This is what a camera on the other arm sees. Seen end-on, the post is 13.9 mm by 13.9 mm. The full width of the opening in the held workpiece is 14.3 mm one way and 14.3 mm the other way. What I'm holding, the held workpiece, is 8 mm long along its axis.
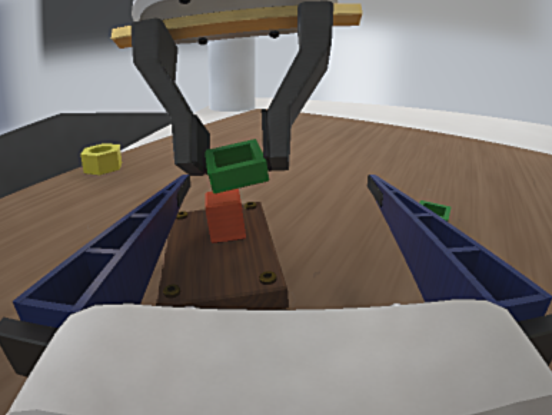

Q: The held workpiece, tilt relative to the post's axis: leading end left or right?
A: Right
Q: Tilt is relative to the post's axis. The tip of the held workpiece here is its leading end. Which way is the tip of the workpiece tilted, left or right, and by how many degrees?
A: Right, 4 degrees
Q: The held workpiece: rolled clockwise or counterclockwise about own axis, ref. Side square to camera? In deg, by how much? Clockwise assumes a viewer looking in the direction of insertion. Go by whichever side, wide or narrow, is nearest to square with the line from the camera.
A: Counterclockwise, 2 deg
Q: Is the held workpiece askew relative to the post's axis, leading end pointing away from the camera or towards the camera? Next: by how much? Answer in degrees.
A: Away, 7 deg
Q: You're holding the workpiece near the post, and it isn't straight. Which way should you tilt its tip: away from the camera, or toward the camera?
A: toward
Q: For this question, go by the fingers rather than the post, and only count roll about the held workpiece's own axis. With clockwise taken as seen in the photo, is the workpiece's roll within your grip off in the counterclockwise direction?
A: Yes
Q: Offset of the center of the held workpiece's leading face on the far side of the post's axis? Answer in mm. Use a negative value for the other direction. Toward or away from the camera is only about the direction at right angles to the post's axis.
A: -4.0
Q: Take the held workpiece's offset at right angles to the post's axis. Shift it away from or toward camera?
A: Away
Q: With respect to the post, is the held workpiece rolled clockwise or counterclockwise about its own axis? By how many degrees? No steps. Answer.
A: Counterclockwise, 3 deg
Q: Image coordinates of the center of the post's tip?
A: (222, 195)
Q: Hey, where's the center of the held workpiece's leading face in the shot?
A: (237, 174)
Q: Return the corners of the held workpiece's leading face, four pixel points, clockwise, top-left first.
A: (209, 168), (259, 157), (270, 181), (213, 194)
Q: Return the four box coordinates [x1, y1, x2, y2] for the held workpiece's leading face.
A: [209, 157, 270, 194]
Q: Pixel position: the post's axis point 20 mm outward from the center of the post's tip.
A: (215, 147)
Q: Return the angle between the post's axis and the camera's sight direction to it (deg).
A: 66 deg
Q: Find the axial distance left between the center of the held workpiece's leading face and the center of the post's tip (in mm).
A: 9.3 mm
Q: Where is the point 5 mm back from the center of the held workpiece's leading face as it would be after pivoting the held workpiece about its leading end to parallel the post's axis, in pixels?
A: (236, 162)
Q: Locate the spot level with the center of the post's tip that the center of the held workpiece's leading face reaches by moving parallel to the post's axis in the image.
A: (240, 197)
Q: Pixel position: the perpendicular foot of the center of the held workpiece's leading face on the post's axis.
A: (218, 173)
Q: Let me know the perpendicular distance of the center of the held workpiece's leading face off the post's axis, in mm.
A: 8.1 mm
